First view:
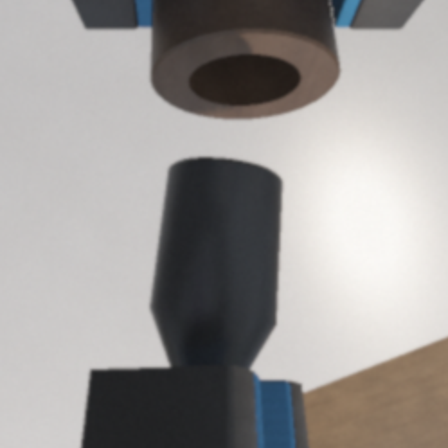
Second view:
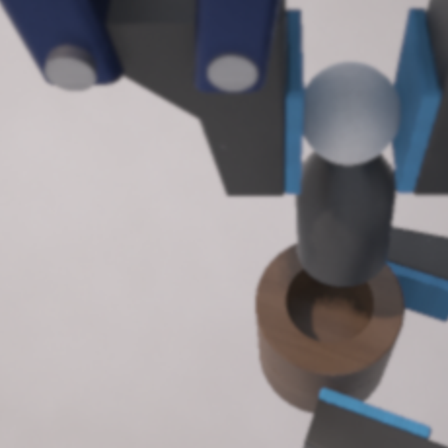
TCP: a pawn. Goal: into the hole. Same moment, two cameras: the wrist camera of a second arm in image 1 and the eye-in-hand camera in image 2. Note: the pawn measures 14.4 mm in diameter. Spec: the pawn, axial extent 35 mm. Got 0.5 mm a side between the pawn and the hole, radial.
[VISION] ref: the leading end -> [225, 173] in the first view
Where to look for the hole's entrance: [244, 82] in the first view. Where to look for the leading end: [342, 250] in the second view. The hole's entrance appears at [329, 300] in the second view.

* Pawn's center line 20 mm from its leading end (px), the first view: [208, 354]
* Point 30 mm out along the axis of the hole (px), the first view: [260, 325]
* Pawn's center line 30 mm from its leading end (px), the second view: [349, 105]
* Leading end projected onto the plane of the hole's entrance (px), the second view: [336, 285]
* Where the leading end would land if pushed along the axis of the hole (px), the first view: [221, 80]

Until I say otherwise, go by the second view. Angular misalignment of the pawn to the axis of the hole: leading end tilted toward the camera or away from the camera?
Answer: Toward

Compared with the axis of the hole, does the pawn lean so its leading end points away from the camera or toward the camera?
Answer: Toward

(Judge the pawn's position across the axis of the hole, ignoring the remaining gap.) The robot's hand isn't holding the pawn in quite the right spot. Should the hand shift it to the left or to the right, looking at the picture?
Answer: It should shift it to the left.

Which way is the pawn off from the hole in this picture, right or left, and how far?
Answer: Right, 0.8 mm

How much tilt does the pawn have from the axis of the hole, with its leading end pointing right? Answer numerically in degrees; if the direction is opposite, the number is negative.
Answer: 4

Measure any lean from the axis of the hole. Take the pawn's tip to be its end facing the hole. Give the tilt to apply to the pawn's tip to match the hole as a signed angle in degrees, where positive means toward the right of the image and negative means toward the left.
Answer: -4°

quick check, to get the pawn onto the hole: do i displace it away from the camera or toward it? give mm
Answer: toward the camera, 3.1 mm

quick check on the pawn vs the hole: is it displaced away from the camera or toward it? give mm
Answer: away from the camera, 3.1 mm
